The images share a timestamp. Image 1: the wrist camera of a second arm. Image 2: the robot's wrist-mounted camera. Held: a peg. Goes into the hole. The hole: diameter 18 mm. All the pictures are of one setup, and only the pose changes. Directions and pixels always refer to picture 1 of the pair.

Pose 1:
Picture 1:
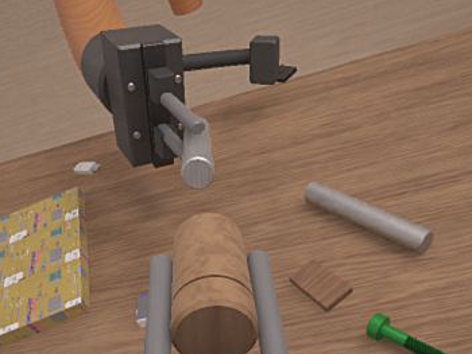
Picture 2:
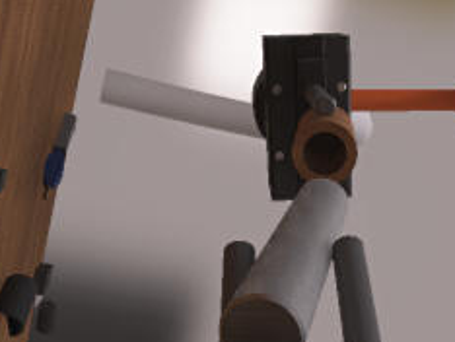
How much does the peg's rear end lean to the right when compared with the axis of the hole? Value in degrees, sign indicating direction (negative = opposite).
0.5
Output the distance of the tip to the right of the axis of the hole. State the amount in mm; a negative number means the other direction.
-3
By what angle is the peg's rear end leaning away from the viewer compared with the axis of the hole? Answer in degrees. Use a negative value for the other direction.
6.3
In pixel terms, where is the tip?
[197, 173]
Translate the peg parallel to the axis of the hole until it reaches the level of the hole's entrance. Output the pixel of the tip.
[201, 243]
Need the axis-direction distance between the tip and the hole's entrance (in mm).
64

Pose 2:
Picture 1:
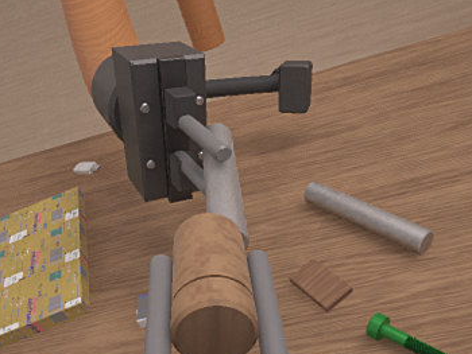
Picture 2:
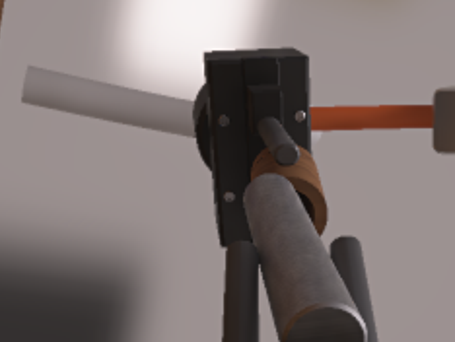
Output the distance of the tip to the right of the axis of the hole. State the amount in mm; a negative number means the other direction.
8
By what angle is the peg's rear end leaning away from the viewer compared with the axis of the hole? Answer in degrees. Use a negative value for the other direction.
-6.2
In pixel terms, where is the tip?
[228, 243]
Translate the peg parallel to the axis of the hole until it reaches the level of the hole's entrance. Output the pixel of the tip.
[230, 254]
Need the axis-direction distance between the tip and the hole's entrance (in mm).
8
